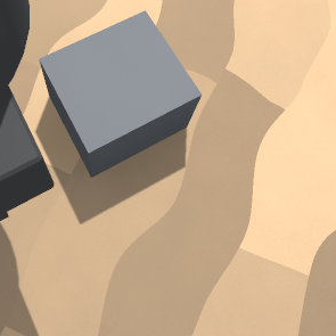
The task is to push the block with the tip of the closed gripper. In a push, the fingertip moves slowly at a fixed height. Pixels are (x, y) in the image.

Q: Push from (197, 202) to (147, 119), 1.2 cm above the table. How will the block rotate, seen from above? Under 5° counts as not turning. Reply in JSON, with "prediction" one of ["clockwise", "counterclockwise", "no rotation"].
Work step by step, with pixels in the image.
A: In the image, it goes mostly up.
The center of mass is at (117, 95). Projected to the push's height, it's at (117, 101).
The push's line passes right of the center of mass.
Pushing up, right of the center of mass, turns it counterclockwise.
Answer: {"prediction": "counterclockwise"}
